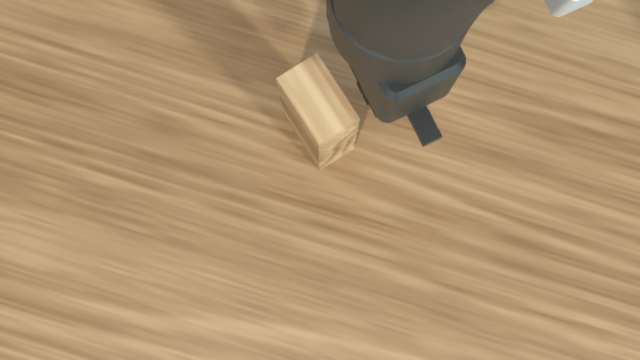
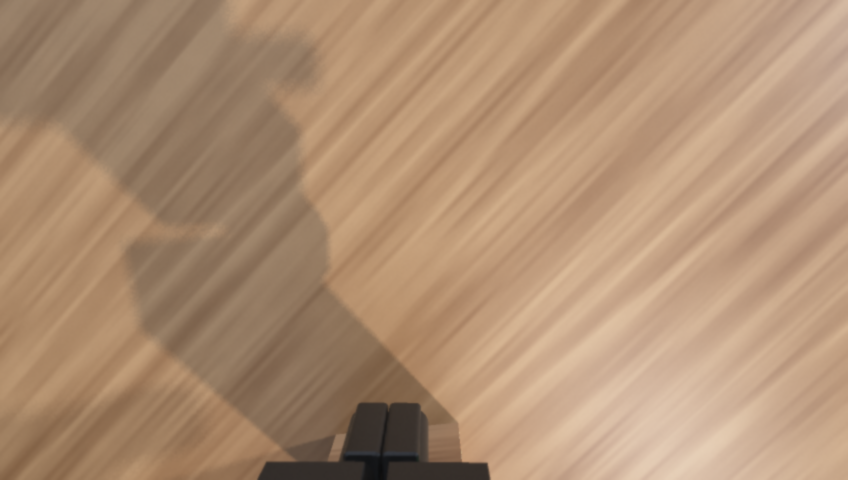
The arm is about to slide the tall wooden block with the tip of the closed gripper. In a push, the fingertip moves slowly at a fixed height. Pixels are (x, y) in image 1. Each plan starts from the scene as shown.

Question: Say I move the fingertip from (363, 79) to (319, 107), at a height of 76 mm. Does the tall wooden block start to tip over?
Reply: Yes.

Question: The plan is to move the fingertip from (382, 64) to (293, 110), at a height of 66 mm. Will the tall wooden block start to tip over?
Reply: Yes.
